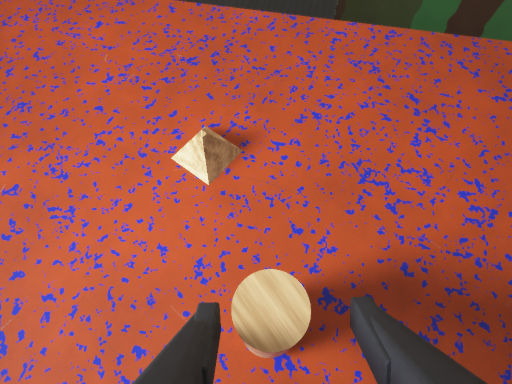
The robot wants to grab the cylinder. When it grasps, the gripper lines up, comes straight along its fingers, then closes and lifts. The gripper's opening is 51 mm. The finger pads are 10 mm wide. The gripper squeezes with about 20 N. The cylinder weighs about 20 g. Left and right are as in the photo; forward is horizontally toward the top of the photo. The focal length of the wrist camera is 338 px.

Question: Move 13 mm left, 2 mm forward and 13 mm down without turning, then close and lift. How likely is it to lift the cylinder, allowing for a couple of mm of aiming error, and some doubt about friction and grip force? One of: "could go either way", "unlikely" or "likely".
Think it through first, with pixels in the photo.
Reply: Open fingertips: (194, 316) and (312, 311)
Their height above the table: 24 mm
Way in: clear.
The fingers overlap it by 32 mm from their tips.
Width at the pads: 27 mm
Once gripped, the pads press on it head-on.
Weight: about 20 g
Center of mass: (269, 318)
The pads can hold that.
Answer: likely

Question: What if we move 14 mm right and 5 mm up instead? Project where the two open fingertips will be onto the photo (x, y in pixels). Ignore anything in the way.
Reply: (255, 314) and (389, 309)

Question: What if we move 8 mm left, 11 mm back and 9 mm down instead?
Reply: (202, 349) and (329, 344)

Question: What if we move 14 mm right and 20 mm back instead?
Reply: (255, 374) and (394, 369)
